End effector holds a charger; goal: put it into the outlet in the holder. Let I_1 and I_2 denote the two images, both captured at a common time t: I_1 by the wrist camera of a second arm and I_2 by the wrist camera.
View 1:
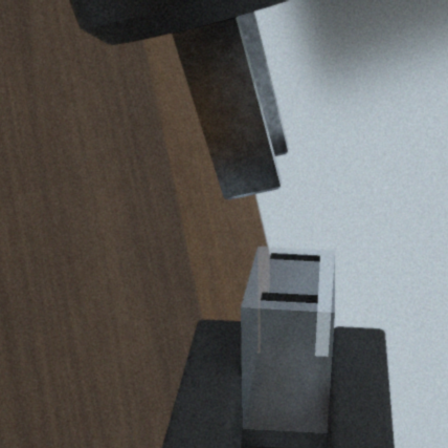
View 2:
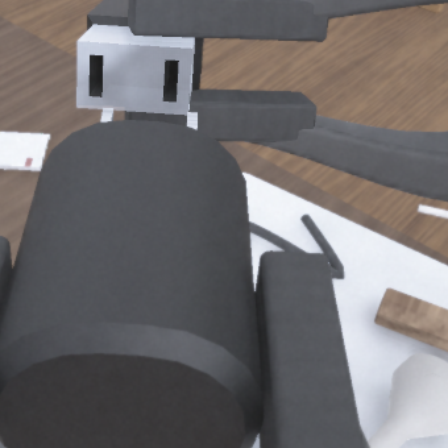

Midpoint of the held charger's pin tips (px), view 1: [259, 174]
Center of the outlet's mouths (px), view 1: [292, 276]
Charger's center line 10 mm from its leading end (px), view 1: [235, 86]
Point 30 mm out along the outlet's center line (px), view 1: [300, 30]
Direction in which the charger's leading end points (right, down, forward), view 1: [0.22, 0.84, 0.50]
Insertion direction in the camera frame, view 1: [-0.05, 0.88, 0.48]
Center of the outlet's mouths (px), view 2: [133, 78]
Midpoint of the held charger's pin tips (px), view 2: [149, 126]
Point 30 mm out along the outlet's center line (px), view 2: [110, 126]
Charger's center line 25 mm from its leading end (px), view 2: [139, 228]
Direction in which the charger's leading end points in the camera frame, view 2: [0.04, -0.62, 0.79]
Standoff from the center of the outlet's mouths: 14.8 mm
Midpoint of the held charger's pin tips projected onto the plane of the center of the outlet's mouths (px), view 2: [156, 103]
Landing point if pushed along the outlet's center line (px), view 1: [259, 288]

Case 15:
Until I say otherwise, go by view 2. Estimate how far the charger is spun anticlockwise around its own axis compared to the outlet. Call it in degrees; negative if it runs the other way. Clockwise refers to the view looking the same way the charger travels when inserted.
0

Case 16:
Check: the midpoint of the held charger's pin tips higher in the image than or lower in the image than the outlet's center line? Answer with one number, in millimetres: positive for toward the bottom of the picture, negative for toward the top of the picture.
4.2

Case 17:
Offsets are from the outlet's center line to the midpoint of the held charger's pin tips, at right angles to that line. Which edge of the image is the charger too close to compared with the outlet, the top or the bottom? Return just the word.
bottom

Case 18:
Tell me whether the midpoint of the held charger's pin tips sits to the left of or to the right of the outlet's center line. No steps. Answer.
Right

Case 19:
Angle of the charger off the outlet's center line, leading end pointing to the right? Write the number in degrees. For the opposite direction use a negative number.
-1

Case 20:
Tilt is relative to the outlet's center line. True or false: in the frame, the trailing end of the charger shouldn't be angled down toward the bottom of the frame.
True

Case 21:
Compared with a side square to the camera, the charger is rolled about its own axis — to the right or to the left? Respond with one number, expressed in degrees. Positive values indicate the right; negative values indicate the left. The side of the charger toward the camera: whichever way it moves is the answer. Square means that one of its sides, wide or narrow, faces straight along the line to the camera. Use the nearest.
-3
